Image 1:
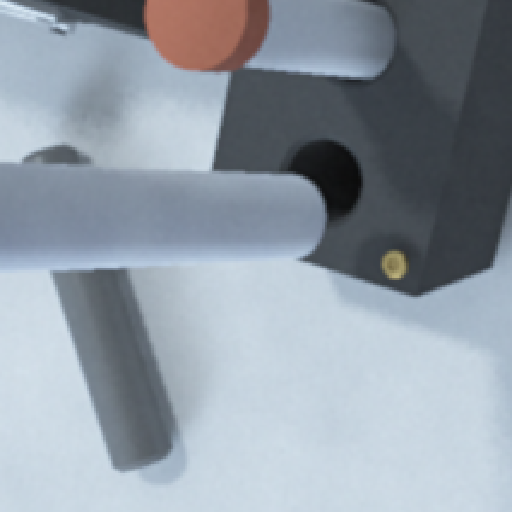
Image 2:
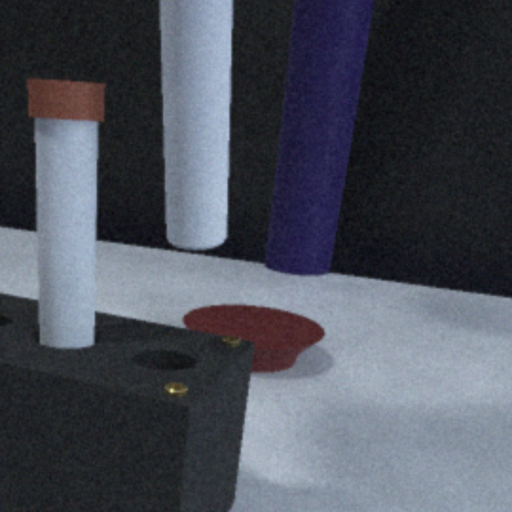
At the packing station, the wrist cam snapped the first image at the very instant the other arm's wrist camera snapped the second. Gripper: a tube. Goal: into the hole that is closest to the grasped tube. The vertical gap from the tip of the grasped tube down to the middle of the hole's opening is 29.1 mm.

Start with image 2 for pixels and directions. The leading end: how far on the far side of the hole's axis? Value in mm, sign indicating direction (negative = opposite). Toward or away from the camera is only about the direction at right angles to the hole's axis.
7
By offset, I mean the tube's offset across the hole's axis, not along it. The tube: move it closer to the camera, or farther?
Closer
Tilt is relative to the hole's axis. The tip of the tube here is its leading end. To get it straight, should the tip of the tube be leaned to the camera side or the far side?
Lean it 10° to the camera side.
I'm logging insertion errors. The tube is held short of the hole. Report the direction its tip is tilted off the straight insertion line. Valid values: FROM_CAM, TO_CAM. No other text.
FROM_CAM
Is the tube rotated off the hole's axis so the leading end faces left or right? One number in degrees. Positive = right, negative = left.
5
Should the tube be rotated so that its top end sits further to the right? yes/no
yes
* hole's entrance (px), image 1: (321, 181)
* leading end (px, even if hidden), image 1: (294, 217)
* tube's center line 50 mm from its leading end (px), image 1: (92, 217)
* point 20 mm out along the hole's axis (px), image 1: (278, 185)
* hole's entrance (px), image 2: (163, 356)
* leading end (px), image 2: (196, 239)
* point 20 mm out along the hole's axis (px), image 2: (168, 280)
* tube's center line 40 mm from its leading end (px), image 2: (196, 59)
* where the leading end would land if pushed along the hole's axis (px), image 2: (187, 349)
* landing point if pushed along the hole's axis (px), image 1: (356, 207)
